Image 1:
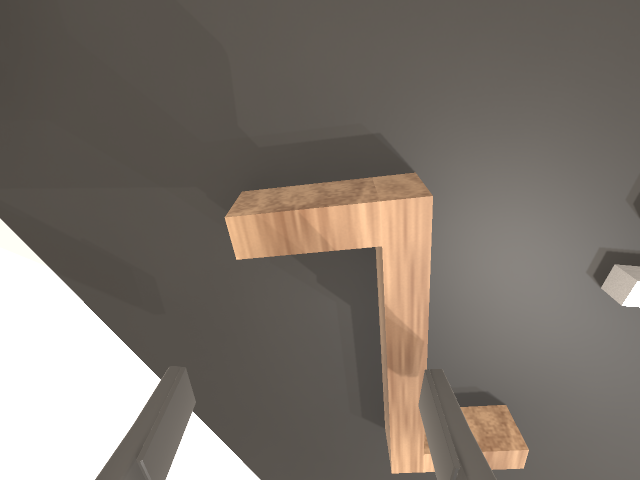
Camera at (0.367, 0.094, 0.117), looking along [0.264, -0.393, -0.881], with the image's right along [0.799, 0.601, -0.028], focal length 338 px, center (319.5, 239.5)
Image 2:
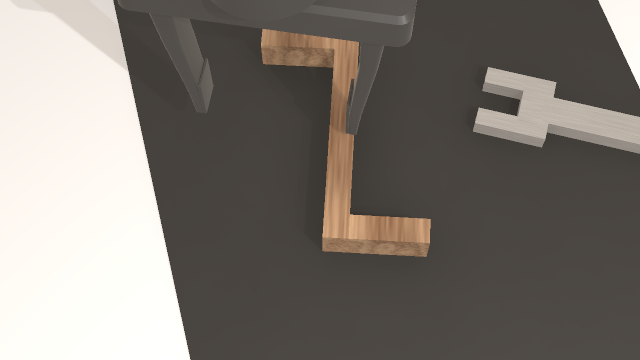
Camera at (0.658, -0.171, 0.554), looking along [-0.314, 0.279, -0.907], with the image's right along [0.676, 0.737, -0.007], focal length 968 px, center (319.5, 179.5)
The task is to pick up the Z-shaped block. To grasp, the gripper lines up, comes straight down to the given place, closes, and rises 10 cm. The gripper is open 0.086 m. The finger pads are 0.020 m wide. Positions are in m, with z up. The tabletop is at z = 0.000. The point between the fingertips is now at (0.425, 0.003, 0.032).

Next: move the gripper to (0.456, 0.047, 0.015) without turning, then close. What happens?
It's held firmly, and lifts cleanly.

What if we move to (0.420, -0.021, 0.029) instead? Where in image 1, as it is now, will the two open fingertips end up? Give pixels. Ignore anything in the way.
(157, 403) and (368, 406)

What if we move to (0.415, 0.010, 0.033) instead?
(175, 366) and (416, 368)
